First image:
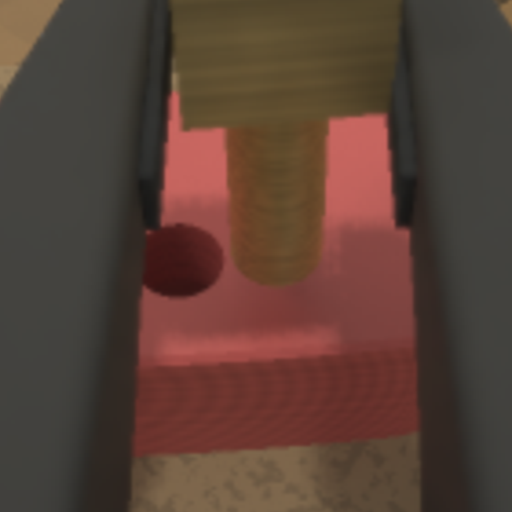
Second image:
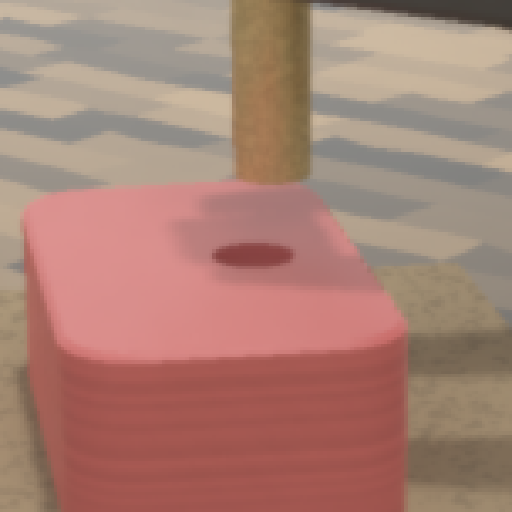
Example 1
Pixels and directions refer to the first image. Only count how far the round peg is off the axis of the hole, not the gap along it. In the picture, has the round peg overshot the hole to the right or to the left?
It has overshot to the right.
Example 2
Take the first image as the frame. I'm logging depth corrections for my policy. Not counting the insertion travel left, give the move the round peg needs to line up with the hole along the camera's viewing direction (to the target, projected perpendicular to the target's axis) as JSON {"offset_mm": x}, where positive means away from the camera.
{"offset_mm": 3.8}
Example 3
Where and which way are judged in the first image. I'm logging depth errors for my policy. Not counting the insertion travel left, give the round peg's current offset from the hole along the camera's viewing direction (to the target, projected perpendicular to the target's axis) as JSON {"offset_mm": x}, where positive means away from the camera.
{"offset_mm": -3.8}
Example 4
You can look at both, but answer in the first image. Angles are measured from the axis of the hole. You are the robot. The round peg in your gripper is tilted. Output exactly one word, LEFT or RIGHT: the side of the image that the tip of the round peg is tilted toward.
RIGHT
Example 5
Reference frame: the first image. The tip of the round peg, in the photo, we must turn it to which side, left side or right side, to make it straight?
left
